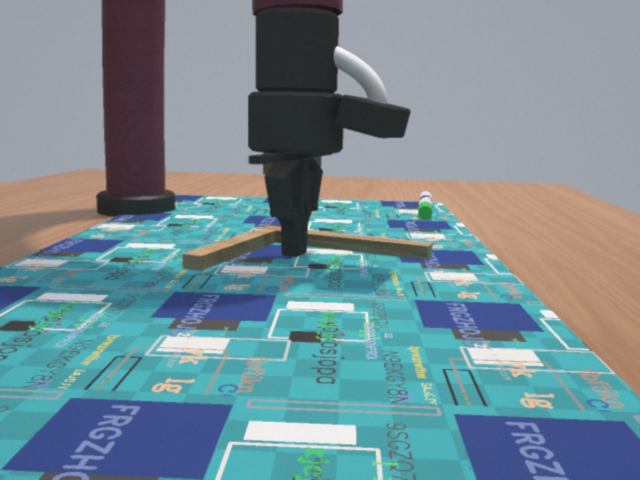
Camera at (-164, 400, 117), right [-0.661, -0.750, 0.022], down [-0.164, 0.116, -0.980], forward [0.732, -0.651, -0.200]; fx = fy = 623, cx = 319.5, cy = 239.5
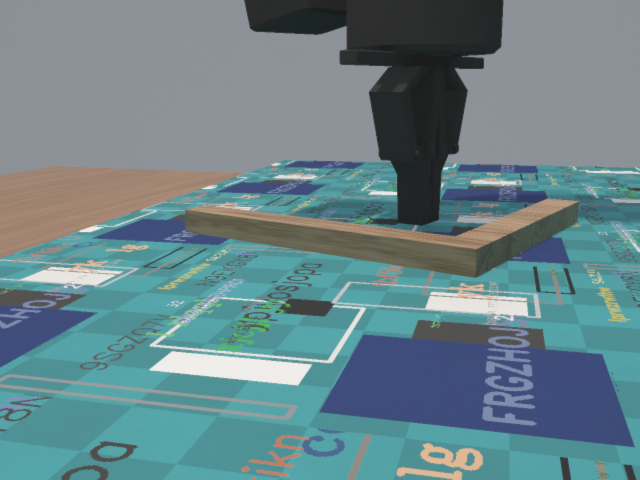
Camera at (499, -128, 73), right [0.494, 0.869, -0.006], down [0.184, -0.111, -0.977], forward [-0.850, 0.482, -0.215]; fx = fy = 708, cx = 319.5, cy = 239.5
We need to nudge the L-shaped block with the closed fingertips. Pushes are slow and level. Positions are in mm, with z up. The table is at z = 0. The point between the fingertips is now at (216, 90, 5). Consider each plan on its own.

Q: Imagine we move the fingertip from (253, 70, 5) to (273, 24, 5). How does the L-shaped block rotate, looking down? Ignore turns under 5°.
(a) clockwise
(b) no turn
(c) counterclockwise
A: a

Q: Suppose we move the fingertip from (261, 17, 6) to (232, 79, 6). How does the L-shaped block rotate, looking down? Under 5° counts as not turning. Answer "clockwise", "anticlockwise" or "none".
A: none

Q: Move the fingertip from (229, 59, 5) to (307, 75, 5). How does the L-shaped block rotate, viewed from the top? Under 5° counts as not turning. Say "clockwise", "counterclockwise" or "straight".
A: straight

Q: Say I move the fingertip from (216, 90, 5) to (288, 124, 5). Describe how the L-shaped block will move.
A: It slides, and turns clockwise by about 10° (seen from above).

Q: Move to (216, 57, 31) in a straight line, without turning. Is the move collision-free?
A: Yes

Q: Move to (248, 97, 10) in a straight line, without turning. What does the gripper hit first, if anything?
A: Nothing

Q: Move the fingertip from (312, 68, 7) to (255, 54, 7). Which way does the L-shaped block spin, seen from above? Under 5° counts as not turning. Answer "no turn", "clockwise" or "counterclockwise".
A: clockwise

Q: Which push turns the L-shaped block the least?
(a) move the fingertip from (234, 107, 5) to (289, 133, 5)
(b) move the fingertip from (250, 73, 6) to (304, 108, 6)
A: (b)

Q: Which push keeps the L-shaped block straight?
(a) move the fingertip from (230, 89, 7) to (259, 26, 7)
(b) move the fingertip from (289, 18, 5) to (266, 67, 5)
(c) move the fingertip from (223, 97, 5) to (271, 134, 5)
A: (a)
